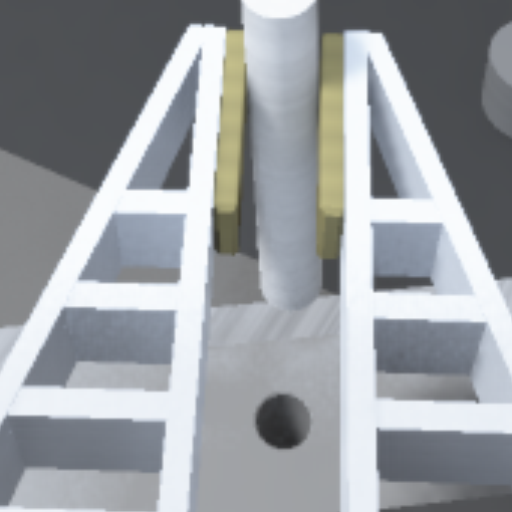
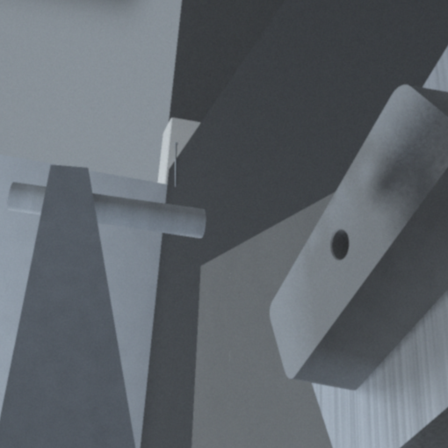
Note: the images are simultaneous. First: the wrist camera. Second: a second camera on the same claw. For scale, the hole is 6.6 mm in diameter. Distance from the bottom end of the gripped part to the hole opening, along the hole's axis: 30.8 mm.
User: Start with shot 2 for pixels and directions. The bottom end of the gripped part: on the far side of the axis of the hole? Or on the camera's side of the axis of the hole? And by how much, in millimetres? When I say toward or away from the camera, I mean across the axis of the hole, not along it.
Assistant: Camera's side, 0.8 mm
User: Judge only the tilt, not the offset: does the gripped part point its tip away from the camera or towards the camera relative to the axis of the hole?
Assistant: Towards
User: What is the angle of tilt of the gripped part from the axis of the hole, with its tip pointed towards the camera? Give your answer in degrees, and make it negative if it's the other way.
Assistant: 2
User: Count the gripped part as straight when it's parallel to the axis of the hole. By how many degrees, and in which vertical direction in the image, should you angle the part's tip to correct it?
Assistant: 2° down
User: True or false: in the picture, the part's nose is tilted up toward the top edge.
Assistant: True
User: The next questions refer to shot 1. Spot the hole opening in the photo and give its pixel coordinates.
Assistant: (283, 420)
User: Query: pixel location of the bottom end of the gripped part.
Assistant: (291, 282)
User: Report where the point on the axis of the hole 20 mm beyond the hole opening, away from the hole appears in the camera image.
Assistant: (288, 328)
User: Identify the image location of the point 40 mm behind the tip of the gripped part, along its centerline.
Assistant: (280, 14)
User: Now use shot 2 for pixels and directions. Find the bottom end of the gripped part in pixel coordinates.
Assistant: (202, 223)
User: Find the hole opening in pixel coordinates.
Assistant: (339, 244)
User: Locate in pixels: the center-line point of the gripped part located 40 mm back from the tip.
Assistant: (24, 197)
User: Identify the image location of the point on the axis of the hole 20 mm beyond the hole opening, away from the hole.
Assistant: (249, 228)
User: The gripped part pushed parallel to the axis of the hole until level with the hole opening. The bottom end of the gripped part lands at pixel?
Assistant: (341, 248)
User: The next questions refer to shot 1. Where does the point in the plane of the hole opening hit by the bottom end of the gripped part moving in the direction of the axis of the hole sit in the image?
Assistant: (284, 430)
